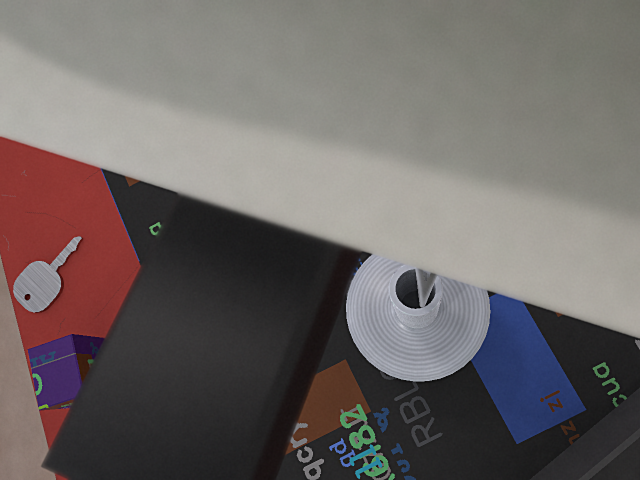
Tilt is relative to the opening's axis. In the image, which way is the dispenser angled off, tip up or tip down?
Tip down
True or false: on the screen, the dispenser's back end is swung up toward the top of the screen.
True
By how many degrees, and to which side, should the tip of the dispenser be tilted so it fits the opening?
2° to the right
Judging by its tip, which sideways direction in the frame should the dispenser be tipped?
Right
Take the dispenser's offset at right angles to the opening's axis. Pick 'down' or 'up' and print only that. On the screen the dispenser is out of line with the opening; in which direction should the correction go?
up
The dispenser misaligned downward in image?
Yes
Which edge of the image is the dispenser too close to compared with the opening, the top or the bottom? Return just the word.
bottom
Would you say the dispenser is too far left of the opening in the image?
No
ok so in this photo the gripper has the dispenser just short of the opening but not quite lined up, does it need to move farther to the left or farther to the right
farther to the left
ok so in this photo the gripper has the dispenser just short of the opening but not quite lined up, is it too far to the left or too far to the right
too far to the right
